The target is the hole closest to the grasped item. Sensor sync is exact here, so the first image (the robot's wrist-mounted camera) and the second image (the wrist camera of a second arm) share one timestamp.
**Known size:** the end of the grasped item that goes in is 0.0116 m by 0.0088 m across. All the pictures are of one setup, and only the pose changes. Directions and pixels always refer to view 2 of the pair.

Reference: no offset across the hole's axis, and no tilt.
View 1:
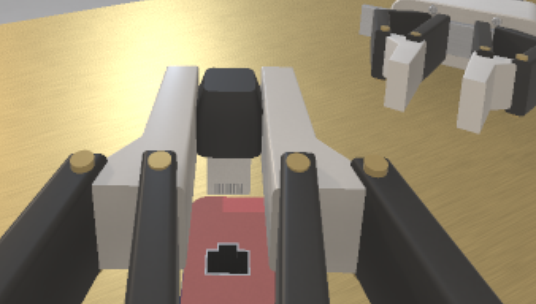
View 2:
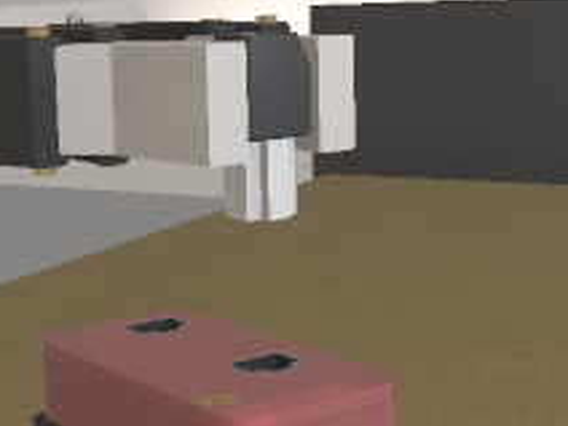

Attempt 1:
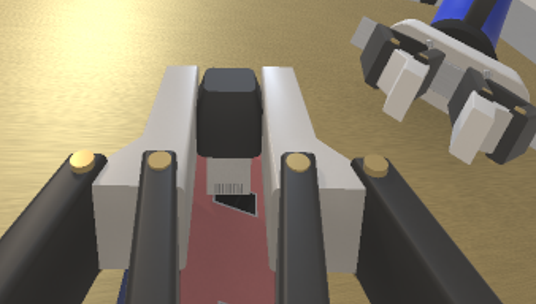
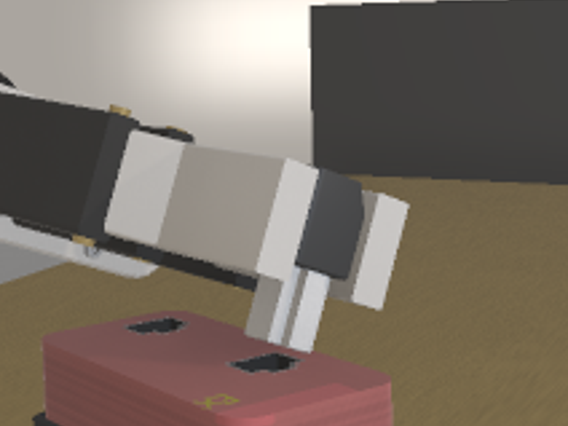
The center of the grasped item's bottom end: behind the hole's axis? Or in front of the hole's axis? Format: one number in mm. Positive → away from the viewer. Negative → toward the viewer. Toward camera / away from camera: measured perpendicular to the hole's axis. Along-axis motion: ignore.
2.1
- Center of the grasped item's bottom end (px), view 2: [277, 344]

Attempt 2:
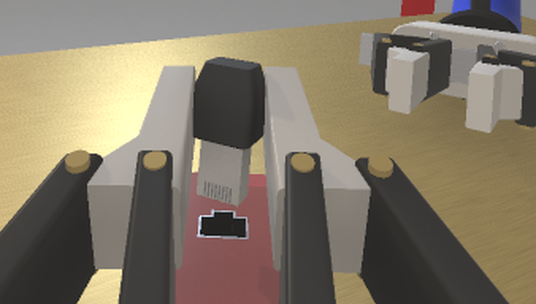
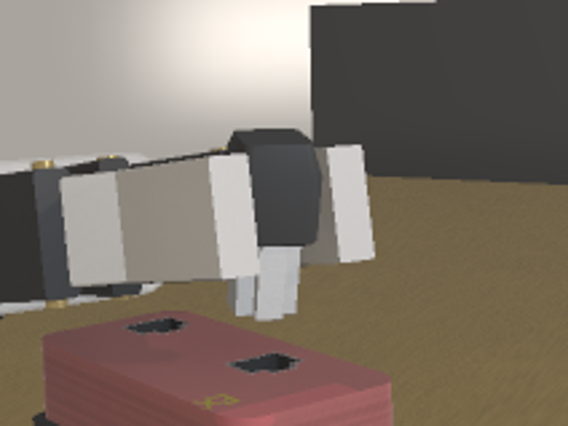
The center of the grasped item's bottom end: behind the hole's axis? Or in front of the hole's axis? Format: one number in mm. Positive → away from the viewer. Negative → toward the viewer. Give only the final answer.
1.7
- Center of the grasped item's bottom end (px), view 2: [260, 308]
